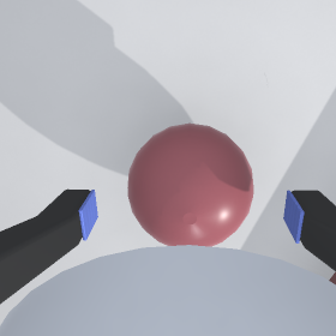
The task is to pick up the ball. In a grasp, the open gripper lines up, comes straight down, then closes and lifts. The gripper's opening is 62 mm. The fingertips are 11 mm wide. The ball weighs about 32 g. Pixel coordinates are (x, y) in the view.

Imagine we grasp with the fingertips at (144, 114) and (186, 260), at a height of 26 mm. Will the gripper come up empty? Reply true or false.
false
